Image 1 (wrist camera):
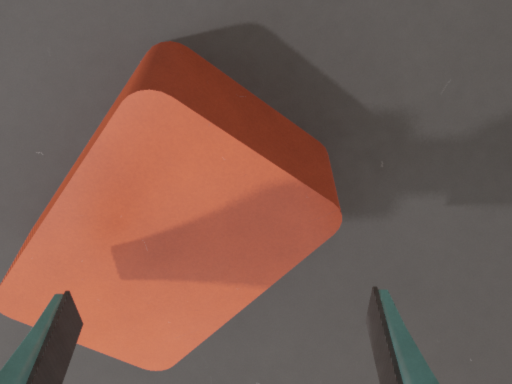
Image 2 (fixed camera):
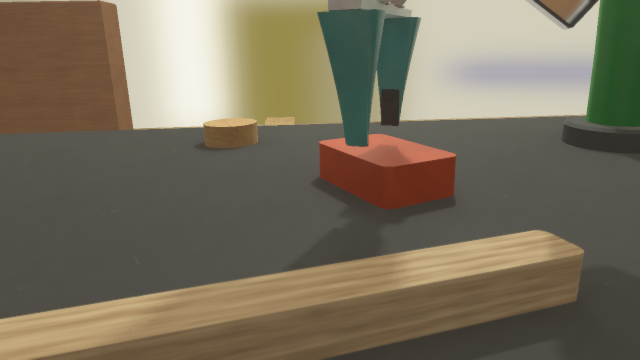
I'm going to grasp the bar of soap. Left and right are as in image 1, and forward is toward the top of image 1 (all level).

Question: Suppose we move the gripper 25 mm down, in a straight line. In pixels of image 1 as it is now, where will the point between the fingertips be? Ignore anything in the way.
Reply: [227, 234]

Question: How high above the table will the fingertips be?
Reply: 15 mm

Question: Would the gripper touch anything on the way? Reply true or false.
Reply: true
